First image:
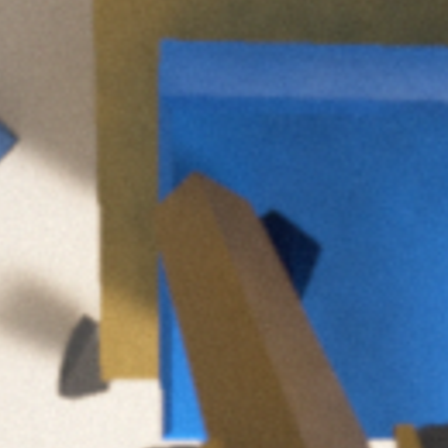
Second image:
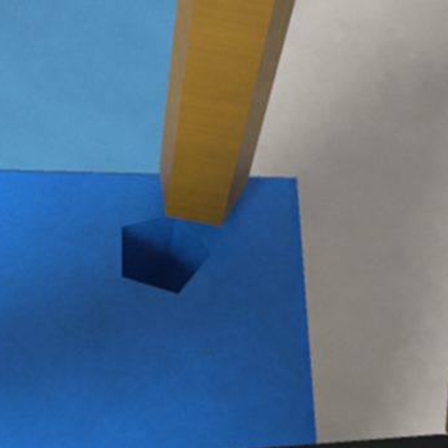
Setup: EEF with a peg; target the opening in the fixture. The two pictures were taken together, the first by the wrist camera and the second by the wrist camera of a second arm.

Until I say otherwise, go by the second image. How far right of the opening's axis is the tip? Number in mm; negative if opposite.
3.6
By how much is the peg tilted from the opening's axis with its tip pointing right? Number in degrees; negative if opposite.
1
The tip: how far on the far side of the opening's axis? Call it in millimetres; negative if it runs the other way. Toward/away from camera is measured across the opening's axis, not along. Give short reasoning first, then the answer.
The second image: tip at (200, 188), opening at (161, 252)
The first image: tip at (201, 222), opening at (271, 261)
Let g be the gap along the axis, d the offset away from the second image's camera, and s the offset to the right in the second image
s ≈ 3.6 mm
In the second image it looks 9.1 mm out along the axis: 0.56 g + 0.83 d - 0.02 s = 9.1
In the first image it looks -7.2 mm across the axis (right is positive): -0.9 d + 0.43 s = -7.2
Solving: g = 2.0 mm, d = 9.7 mm
Final answer: 9.7
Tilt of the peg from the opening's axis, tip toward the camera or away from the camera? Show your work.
If it were straight, the peg would be seen about 38° from end-on
It's seen about 34° from end-on
Its back end leans 38 - 34 = 4° toward the camera, so its tip points away from the camera
Final answer: Away
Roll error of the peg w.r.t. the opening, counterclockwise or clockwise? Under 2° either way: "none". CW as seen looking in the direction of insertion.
Counterclockwise
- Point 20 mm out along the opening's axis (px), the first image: (283, 307)
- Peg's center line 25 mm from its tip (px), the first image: (223, 283)
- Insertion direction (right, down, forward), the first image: [-0.06, -0.46, 0.89]
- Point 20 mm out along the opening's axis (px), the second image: (177, 152)
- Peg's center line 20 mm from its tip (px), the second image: (218, 88)
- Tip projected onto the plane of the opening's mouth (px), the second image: (198, 197)
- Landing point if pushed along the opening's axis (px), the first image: (200, 218)
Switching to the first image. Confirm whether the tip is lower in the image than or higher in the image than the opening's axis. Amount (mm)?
5.5 mm higher
